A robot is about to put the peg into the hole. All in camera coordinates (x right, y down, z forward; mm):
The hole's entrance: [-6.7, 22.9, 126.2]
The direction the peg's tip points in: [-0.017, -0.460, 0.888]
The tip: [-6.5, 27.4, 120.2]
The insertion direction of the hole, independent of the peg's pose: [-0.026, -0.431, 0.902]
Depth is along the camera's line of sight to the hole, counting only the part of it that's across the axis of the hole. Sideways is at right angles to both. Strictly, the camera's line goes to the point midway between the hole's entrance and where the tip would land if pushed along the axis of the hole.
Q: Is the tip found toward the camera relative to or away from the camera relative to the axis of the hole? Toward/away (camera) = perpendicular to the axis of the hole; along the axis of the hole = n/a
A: away
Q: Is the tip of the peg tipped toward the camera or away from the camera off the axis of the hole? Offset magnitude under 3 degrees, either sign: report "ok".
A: ok
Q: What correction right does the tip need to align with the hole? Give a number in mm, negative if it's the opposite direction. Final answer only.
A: 0
